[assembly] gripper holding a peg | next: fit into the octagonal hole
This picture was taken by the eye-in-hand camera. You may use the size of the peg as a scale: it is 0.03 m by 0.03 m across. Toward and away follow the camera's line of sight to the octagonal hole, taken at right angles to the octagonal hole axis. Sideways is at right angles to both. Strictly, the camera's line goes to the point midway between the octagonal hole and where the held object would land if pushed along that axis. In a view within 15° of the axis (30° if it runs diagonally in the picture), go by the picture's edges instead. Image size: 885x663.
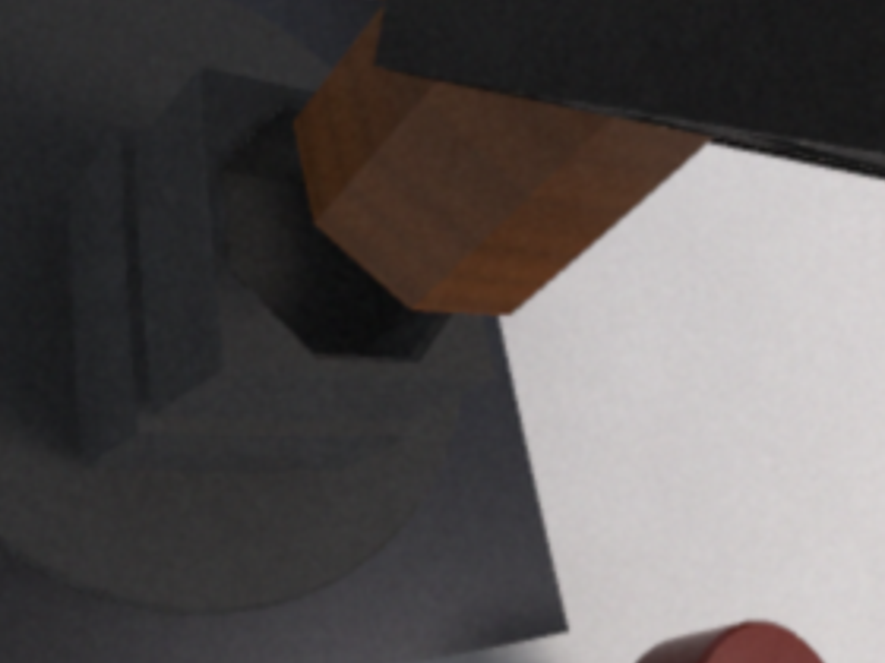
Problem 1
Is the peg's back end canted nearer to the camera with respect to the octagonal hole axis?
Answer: no

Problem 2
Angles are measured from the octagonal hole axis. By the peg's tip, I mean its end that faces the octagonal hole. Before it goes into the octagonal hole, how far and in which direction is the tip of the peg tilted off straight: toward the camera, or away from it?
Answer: 4.4° toward the camera

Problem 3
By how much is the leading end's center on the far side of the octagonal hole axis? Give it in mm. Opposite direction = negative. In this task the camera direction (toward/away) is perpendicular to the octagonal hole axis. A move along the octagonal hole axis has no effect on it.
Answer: 0

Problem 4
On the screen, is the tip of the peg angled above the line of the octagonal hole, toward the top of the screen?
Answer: No
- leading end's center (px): [426, 191]
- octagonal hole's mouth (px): [347, 227]
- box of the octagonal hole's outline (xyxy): [226, 106, 457, 354]
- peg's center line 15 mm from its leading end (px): [506, 105]
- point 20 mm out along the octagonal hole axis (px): [450, 150]
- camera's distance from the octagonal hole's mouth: 12.5 cm
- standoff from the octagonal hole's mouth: 13 mm
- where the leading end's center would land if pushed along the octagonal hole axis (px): [359, 239]
